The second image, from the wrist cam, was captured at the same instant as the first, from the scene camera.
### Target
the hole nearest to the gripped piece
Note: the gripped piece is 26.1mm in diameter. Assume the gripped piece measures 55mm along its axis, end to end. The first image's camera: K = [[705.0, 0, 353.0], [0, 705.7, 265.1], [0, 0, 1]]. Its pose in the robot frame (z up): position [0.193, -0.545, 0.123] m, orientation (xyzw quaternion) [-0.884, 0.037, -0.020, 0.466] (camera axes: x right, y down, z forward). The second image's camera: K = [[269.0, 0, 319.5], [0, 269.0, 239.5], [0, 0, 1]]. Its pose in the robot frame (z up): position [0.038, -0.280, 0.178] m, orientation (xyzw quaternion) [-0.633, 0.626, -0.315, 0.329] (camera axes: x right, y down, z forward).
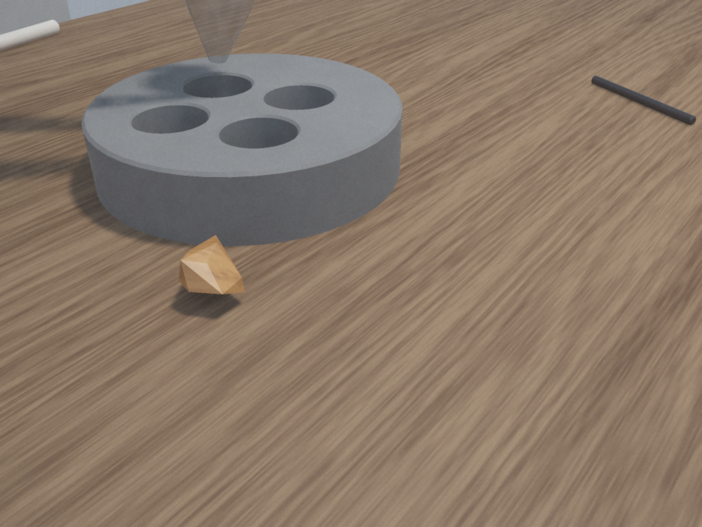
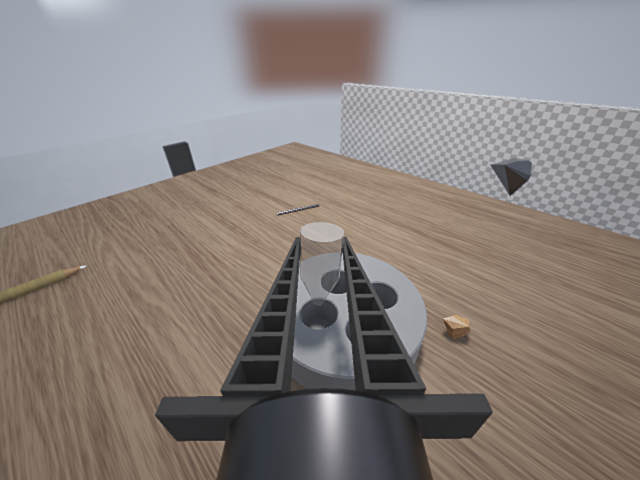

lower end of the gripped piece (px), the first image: [217, 60]
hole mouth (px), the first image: [217, 84]
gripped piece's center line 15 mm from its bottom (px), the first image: [218, 20]
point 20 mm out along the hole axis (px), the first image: [211, 32]
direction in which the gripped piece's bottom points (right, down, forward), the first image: [-0.14, 0.79, 0.60]
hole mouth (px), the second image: [318, 312]
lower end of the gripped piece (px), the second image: [318, 302]
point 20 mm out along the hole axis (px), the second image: [318, 292]
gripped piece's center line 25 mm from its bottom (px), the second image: [319, 272]
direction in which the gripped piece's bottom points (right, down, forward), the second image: [-0.05, 0.88, 0.47]
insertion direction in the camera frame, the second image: [0.01, 0.81, 0.59]
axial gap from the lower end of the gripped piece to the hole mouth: 9.5 mm
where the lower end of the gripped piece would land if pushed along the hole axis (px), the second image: [318, 311]
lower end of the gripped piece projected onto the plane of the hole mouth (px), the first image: [220, 84]
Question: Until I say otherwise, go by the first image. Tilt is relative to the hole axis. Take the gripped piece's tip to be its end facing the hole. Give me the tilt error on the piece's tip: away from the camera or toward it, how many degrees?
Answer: Away from the camera, 4°
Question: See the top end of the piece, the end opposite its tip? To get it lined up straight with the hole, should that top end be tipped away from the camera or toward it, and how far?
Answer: Away from the camera, 4 degrees.
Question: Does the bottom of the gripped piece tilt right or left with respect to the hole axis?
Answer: left
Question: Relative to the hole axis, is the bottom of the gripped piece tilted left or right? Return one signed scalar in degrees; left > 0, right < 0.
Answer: 7
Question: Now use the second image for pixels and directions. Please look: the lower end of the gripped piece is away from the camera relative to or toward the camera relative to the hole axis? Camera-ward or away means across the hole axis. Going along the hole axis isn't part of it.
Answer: away
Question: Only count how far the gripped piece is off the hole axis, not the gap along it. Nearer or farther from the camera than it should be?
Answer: farther
